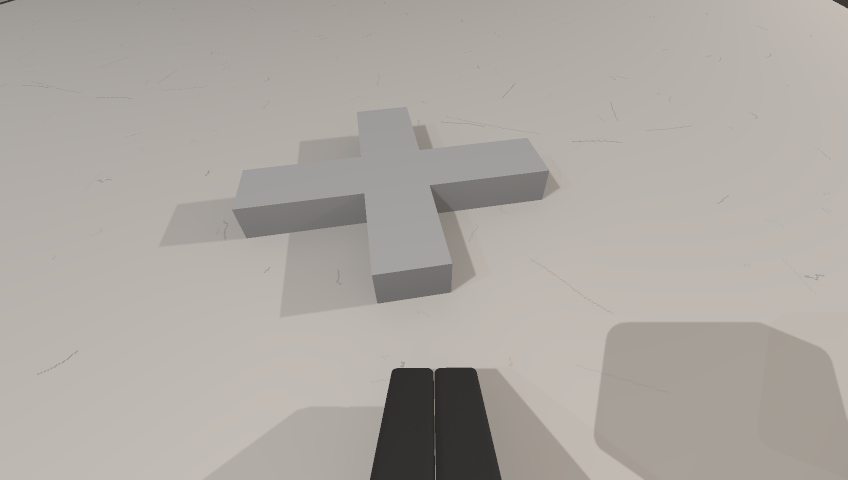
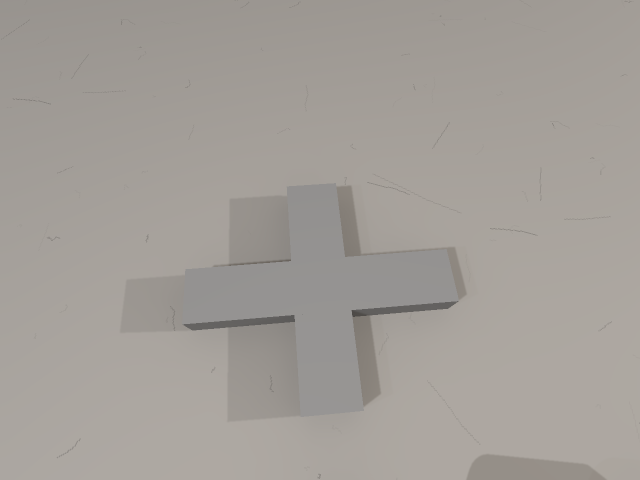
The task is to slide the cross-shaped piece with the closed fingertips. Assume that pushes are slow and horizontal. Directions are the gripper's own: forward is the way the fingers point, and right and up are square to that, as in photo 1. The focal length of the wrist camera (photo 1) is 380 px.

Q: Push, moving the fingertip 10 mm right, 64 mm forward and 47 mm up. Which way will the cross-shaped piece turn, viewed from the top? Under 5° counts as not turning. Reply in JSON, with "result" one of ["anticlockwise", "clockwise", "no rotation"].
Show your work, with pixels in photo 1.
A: The push goes from (434, 391) to (456, 204).
In photo 1, it goes mostly up.
The center of mass is at (395, 185).
The push's line passes right of the center of mass.
Pushing up, right of the center of mass, turns it counterclockwise.
Answer: {"result": "anticlockwise"}

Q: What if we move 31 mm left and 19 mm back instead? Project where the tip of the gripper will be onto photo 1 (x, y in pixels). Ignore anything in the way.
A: (300, 439)
